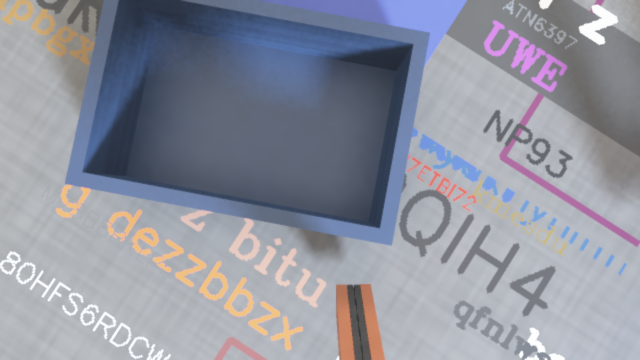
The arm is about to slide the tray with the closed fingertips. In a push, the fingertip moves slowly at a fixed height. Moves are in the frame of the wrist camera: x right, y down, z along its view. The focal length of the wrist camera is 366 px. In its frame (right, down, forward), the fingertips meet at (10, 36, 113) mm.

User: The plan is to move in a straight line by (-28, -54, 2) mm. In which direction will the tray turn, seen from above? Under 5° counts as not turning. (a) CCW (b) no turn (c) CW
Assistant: a

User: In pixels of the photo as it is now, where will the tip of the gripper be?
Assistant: (263, 121)
